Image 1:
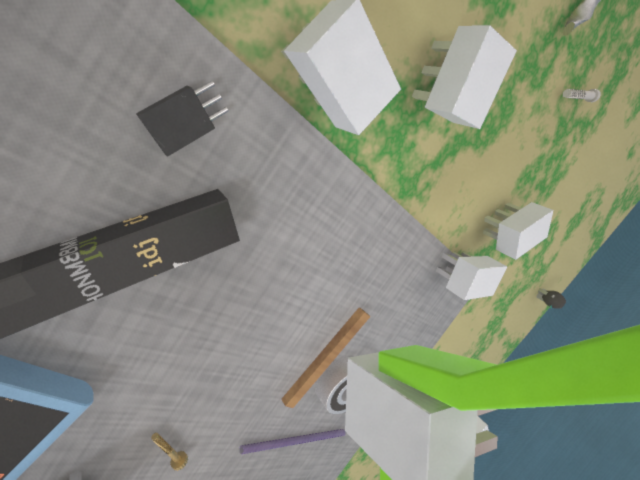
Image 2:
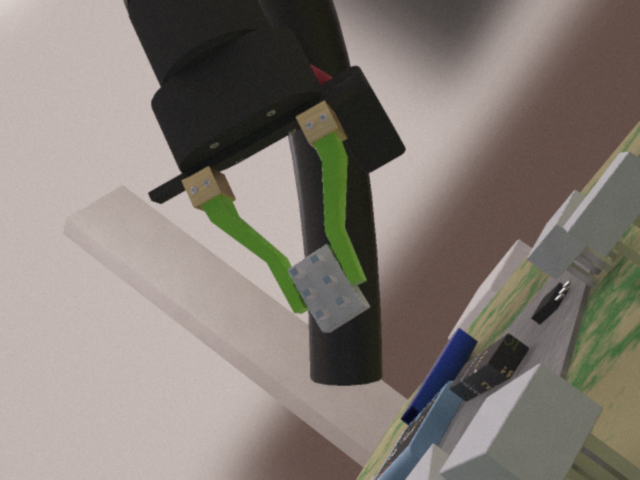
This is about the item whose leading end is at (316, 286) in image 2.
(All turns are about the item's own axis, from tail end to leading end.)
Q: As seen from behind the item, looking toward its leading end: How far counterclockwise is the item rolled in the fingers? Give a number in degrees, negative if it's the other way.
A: -5
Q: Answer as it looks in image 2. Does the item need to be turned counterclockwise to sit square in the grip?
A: No
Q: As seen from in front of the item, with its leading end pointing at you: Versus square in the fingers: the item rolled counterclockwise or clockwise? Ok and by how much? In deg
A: Counterclockwise, 5°
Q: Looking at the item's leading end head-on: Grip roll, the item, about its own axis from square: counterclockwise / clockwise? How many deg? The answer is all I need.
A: Counterclockwise, 5°
